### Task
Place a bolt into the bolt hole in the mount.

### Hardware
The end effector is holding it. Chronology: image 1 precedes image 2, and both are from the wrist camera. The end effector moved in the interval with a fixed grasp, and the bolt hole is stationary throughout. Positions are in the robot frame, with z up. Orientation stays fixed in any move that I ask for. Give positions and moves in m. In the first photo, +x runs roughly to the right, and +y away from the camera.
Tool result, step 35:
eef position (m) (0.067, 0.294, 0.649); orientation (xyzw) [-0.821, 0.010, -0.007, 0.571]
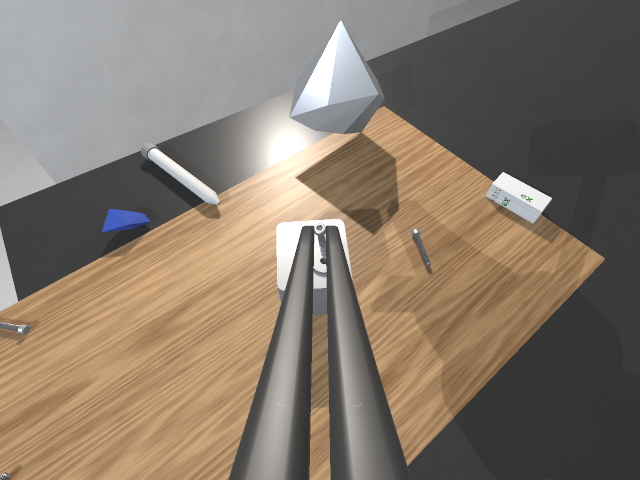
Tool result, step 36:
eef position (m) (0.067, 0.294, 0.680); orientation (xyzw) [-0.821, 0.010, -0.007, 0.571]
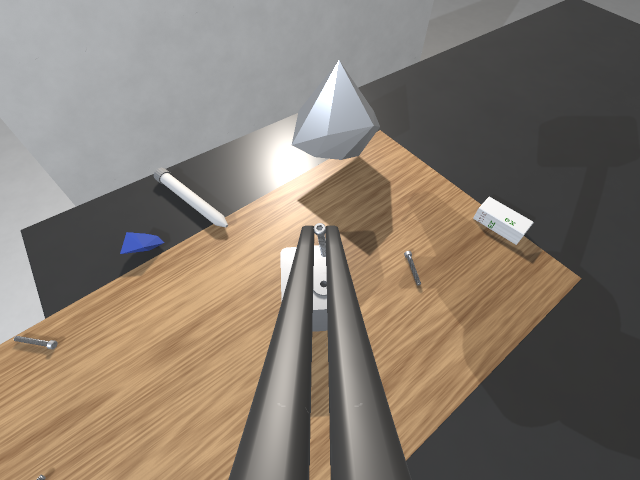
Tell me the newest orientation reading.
[-0.821, 0.010, -0.007, 0.571]

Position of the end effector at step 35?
(0.067, 0.294, 0.649)
